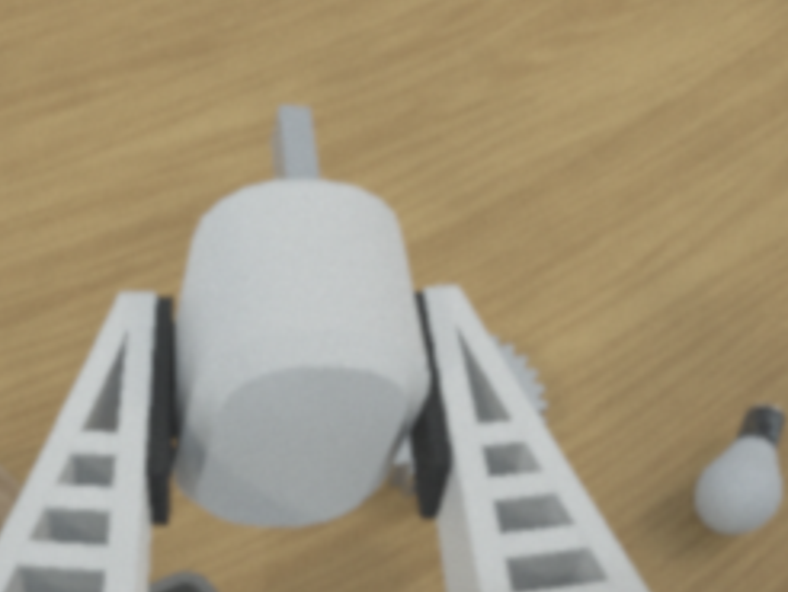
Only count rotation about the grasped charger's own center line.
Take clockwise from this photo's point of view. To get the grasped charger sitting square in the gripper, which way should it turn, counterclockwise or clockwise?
Counterclockwise
